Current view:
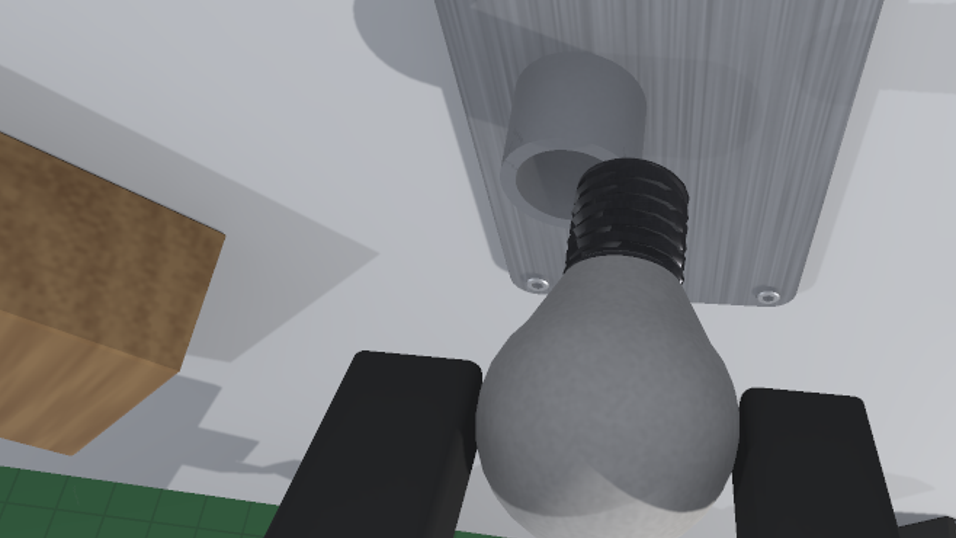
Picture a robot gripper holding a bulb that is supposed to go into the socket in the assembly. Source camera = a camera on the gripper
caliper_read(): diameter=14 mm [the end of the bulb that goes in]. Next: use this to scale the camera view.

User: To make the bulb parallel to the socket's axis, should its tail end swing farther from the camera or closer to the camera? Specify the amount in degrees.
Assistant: Farther, 0.9°
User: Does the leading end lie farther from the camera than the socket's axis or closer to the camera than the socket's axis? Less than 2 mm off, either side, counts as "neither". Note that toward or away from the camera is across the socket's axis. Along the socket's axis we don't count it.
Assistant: Closer
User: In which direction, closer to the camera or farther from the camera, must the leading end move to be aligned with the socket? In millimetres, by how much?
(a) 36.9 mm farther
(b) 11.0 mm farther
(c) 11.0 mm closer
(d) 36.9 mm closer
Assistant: b
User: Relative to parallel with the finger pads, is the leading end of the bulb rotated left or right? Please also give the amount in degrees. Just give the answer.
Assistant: Right, 0.6°
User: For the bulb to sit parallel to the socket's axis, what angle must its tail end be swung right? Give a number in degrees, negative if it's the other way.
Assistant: 0.6
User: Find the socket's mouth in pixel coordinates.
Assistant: x=569, y=187
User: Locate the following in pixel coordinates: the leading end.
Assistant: x=632, y=194
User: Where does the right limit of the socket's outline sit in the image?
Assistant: x=623, y=194
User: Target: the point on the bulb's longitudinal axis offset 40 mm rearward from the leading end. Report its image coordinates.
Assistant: x=599, y=511
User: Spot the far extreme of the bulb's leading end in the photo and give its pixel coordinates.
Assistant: x=627, y=227
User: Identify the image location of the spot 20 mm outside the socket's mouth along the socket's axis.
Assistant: x=553, y=313
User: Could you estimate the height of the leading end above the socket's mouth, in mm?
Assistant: 8.5 mm
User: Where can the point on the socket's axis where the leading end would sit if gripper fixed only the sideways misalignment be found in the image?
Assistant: x=563, y=238
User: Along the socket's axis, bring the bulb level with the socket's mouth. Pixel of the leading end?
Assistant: x=637, y=139
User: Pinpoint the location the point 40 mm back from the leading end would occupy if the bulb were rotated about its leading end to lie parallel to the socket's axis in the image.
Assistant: x=603, y=513
